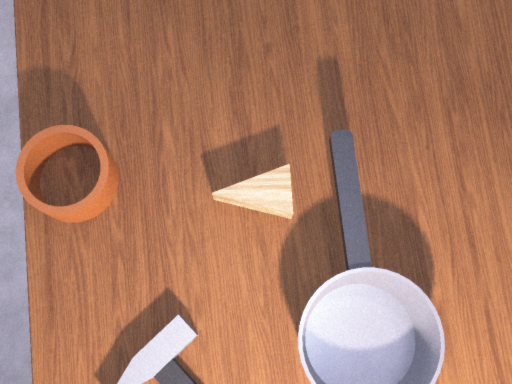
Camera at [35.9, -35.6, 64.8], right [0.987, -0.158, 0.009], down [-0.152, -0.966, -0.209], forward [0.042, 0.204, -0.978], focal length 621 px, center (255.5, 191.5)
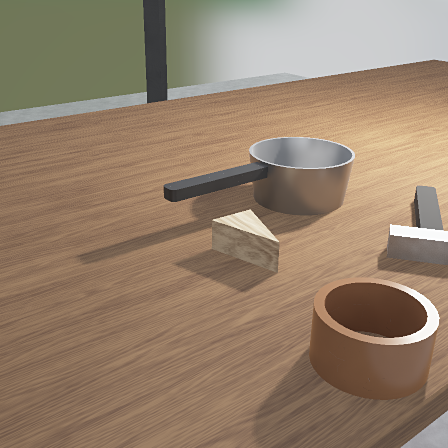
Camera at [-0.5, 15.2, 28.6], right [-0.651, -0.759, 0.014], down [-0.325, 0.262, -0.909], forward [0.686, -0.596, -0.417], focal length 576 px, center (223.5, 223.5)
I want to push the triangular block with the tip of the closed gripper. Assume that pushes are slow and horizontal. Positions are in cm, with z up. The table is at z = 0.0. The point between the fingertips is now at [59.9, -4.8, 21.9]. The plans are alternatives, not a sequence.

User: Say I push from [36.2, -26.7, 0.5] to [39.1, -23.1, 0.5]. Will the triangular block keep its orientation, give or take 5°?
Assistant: Yes.

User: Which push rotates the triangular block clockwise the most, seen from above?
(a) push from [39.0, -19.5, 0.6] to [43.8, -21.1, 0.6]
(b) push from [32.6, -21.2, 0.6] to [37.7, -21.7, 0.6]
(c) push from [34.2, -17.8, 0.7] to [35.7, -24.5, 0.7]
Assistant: (a)
